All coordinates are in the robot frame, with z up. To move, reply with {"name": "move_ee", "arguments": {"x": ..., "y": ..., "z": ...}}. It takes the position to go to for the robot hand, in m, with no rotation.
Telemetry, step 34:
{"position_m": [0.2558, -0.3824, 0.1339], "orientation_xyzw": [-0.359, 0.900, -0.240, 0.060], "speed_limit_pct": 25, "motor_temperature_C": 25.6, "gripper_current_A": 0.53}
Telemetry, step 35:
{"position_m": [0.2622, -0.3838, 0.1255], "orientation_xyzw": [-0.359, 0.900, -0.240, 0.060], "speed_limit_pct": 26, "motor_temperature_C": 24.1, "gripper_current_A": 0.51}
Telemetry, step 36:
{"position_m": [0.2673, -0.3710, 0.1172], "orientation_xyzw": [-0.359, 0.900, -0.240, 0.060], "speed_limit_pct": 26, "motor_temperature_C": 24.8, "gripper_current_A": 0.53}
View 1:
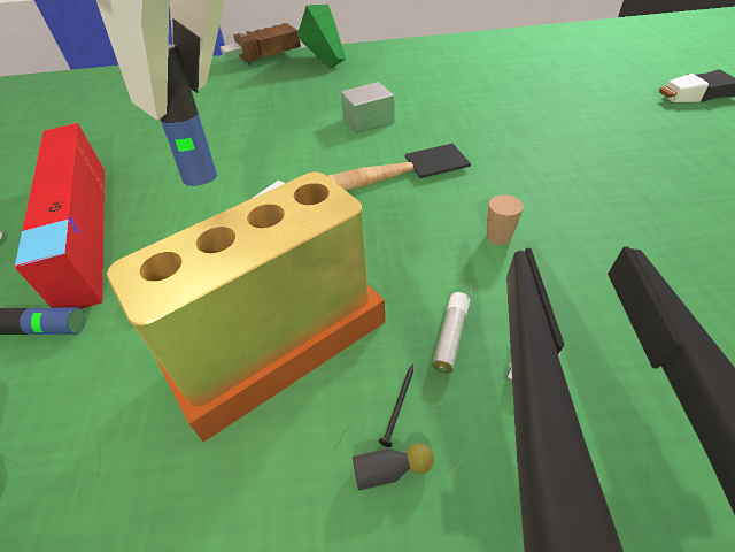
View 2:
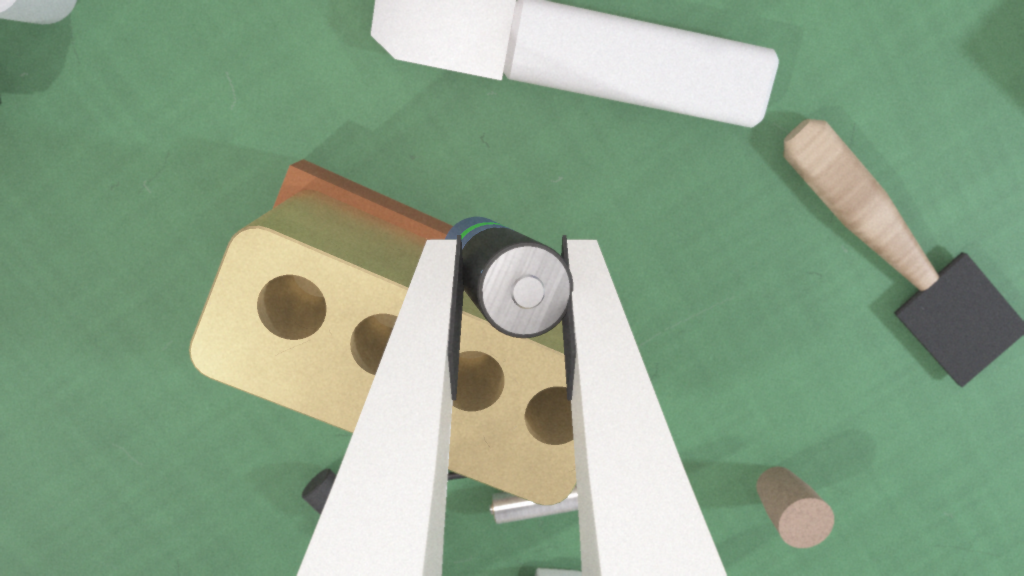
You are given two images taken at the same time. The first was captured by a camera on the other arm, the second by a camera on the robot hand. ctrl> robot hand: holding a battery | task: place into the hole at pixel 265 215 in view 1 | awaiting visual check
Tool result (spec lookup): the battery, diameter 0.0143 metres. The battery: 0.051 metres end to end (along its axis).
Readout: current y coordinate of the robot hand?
-0.3710 m
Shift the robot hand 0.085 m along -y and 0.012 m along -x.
{"name": "move_ee", "arguments": {"x": 0.2553, "y": -0.4560, "z": 0.1172}}
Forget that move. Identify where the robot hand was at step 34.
[0.2558, -0.3824, 0.1339]
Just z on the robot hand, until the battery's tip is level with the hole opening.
{"name": "move_ee", "arguments": {"x": 0.2673, "y": -0.3710, "z": 0.1092}}
